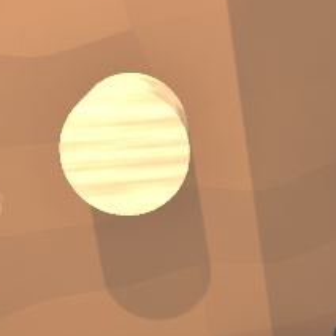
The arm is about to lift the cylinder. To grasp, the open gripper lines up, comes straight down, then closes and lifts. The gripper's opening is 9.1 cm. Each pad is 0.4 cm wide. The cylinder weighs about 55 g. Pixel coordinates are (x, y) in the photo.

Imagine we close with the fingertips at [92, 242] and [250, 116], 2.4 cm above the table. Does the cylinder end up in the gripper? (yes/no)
no
